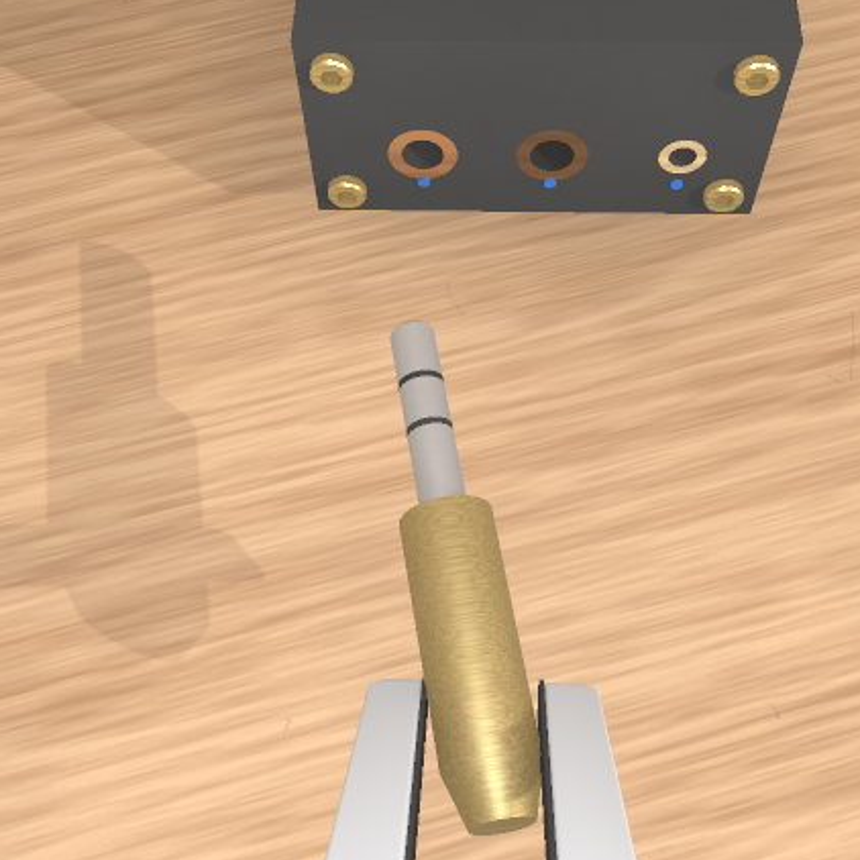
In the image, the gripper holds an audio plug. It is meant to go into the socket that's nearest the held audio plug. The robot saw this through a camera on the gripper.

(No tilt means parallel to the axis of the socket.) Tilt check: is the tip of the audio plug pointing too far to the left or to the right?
left
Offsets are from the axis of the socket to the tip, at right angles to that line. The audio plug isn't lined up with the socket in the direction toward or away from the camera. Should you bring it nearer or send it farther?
Farther
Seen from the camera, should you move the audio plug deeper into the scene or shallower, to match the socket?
Deeper
